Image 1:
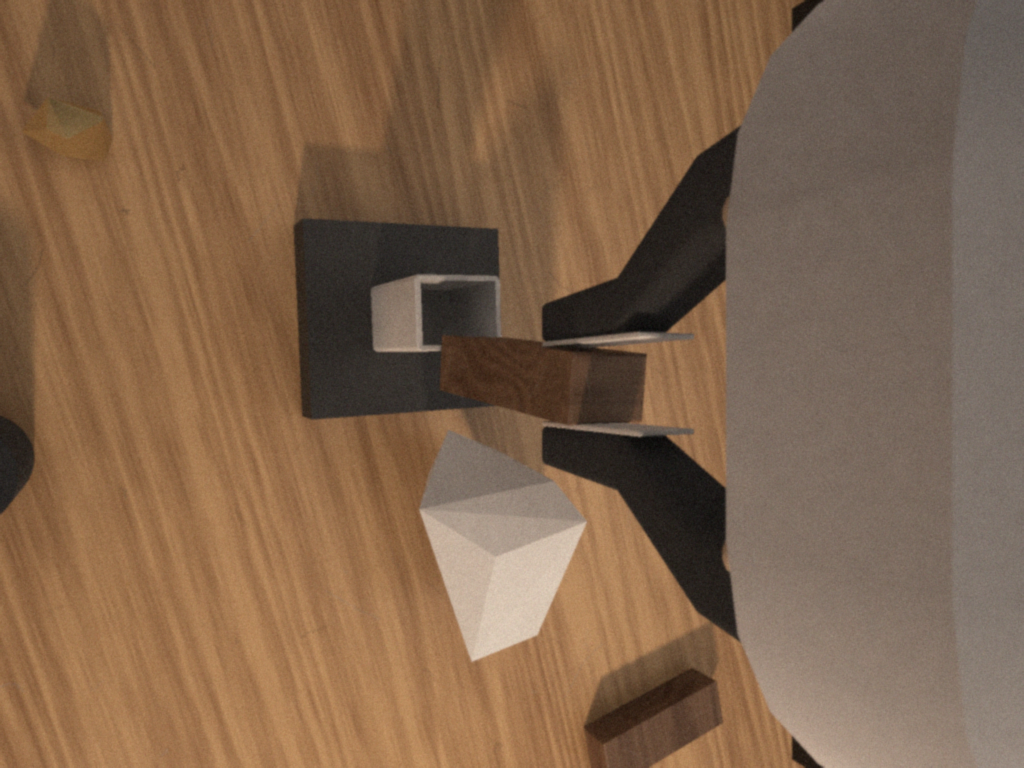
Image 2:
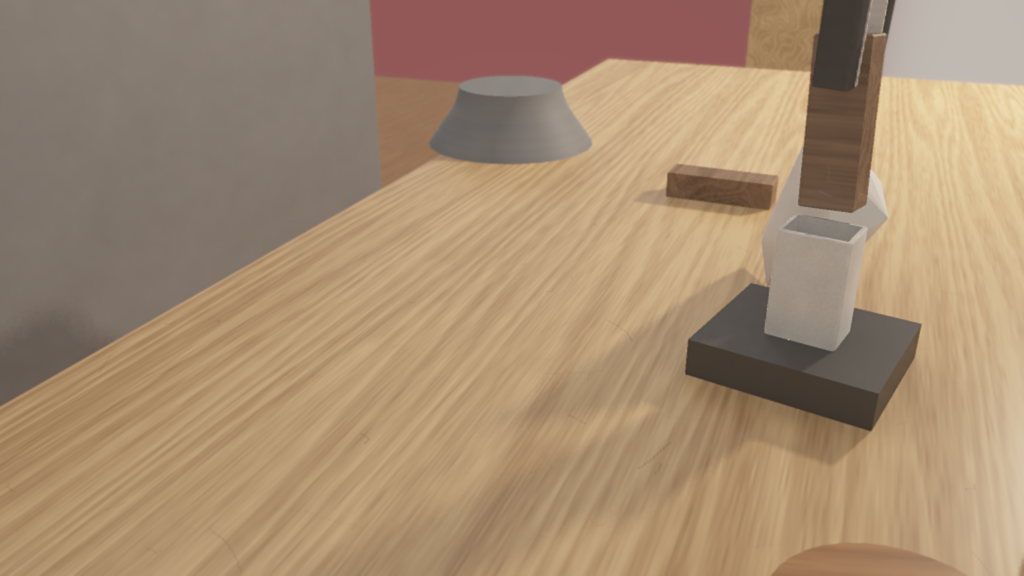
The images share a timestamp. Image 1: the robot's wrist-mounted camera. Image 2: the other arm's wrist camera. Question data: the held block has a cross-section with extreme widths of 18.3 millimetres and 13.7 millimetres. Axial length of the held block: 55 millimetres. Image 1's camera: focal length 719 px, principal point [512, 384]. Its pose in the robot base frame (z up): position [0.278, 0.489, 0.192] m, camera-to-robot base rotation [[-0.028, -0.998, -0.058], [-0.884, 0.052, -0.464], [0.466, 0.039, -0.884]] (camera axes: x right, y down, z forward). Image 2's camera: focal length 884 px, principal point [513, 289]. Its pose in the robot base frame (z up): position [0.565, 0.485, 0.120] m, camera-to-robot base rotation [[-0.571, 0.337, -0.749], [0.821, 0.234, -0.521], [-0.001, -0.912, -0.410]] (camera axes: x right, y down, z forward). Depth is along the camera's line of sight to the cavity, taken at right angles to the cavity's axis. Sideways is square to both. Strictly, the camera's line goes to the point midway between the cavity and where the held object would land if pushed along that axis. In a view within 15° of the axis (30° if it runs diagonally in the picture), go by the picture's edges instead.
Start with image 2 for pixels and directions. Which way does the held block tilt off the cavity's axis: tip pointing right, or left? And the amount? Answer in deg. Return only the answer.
2 deg right
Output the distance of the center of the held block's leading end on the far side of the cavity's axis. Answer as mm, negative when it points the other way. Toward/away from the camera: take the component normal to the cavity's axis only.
13.0
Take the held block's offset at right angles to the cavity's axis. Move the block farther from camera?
No
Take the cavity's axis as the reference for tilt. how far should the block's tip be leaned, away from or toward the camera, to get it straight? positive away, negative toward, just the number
+5°
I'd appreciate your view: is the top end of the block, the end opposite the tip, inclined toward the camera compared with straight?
No
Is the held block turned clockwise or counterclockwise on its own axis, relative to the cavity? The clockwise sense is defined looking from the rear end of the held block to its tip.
Clockwise
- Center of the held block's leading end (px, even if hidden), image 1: [472, 362]
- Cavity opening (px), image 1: [459, 312]
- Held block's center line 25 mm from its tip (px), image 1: [524, 372]
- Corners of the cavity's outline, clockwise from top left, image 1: [420, 280], [495, 281], [497, 343], [422, 345]
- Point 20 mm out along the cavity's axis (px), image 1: [494, 308]
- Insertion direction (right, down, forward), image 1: [-0.47, -0.04, 0.88]
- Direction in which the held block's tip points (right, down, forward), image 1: [-0.52, -0.11, 0.85]
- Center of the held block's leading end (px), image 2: [831, 206]
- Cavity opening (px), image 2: [822, 227]
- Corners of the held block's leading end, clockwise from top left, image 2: [799, 206], [813, 199], [864, 206], [851, 213]
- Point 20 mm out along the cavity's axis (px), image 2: [831, 168]
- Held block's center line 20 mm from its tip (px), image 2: [838, 146]
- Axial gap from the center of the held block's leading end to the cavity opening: 3.5 mm
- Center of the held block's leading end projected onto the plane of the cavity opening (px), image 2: [830, 215]
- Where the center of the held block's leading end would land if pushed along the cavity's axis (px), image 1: [466, 362]
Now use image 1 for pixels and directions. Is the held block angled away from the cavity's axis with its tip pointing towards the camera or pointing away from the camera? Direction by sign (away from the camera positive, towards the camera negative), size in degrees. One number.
-4
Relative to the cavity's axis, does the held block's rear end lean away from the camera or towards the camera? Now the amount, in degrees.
4 deg away
